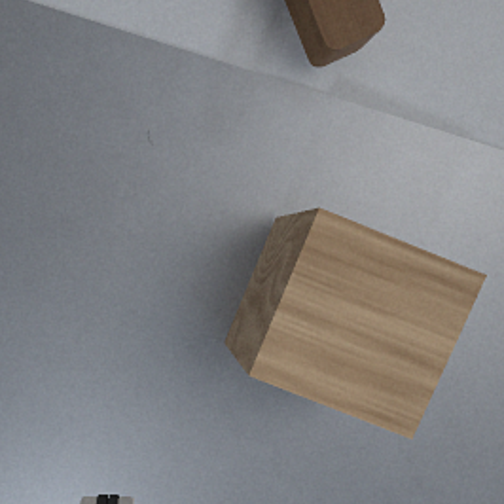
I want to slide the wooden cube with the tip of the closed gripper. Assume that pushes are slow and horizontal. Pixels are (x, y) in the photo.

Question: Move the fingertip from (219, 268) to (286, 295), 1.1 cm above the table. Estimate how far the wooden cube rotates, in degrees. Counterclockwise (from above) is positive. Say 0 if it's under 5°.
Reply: 0
